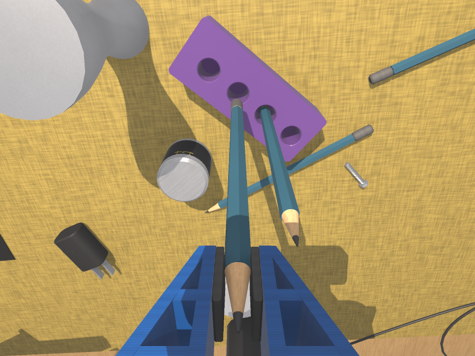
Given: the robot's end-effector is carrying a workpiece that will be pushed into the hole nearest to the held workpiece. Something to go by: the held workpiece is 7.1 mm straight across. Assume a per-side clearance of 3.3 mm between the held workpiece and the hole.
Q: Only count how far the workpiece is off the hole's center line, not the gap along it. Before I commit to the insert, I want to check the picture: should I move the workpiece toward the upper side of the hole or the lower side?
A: Move it toward the upper side in the picture.
